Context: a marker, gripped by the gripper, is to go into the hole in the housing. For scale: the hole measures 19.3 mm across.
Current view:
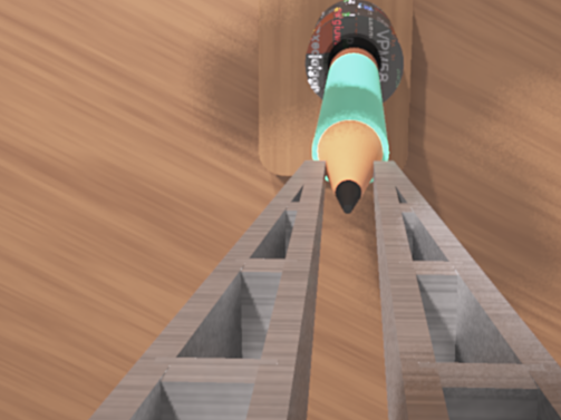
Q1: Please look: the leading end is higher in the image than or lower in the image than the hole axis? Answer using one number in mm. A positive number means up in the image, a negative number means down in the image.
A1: 0
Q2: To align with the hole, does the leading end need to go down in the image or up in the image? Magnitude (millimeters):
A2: 0 mm
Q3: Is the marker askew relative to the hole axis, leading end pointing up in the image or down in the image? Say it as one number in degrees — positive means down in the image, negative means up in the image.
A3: 1
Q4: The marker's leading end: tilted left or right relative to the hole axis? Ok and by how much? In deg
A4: 1 deg right
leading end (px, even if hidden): (353, 71)
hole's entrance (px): (354, 64)
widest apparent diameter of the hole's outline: 54 px
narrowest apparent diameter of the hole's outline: 53 px
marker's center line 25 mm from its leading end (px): (353, 88)
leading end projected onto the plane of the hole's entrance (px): (353, 63)
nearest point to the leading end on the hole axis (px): (354, 71)
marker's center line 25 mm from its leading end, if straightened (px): (354, 89)
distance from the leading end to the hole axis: 0 mm
